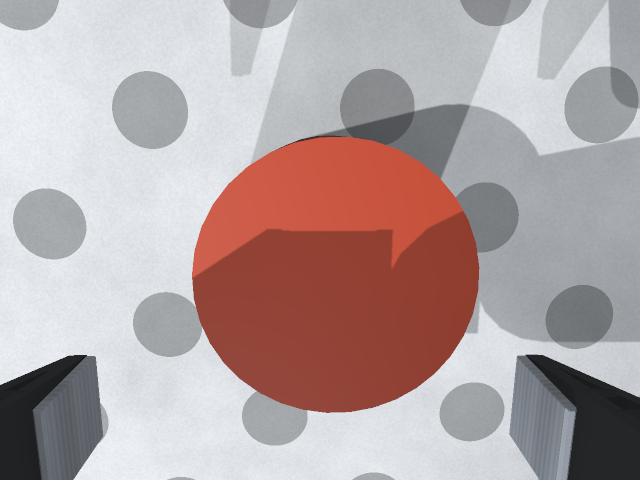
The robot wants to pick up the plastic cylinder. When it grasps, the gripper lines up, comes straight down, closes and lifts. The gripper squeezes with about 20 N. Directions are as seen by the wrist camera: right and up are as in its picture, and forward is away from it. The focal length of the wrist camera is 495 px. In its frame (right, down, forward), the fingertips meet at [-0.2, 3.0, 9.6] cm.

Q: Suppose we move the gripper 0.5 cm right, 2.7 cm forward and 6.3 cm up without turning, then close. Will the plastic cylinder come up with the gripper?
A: No.

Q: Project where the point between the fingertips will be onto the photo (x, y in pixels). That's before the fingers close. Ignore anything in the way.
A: [329, 109]

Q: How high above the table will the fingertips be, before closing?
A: 2.3 cm

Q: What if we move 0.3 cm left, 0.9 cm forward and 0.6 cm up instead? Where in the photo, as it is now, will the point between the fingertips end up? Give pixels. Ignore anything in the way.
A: [294, 355]

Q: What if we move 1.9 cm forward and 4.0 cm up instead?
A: [310, 199]

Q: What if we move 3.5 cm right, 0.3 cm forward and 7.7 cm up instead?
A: [483, 5]

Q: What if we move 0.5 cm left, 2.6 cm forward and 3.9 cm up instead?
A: [289, 205]

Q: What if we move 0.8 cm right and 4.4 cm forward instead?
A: [340, 346]

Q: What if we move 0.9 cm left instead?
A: [263, 395]

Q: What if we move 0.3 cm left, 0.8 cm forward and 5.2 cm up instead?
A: [296, 137]

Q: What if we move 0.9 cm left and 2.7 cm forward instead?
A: [276, 362]
